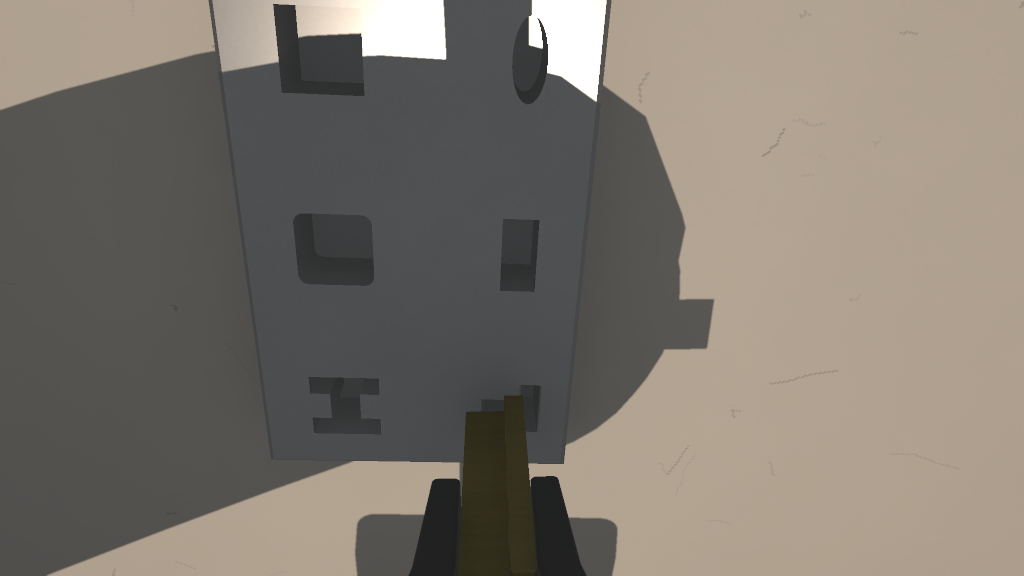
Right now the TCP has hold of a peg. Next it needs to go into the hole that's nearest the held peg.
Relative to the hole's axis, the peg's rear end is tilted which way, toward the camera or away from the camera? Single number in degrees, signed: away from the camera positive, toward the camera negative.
0
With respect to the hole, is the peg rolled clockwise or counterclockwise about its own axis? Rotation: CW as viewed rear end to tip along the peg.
Counterclockwise
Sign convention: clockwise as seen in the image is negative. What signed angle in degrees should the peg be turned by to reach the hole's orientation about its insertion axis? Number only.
-3
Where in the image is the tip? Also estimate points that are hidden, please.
(494, 418)
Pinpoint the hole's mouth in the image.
(510, 409)
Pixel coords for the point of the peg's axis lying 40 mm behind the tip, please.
(496, 536)
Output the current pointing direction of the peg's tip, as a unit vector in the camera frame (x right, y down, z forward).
[-0.03, -0.43, 0.90]
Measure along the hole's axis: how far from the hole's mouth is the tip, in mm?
3.2 mm
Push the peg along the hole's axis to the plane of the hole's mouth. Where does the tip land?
(494, 410)
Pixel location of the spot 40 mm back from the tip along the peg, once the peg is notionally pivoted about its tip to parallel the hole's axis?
(496, 536)
